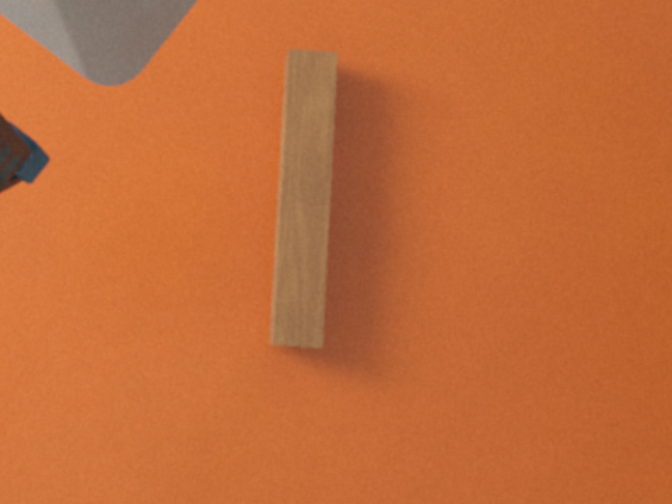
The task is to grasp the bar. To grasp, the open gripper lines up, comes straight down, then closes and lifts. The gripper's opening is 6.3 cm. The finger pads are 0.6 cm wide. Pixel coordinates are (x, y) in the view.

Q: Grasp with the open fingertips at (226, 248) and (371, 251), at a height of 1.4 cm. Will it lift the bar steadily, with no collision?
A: Yes.
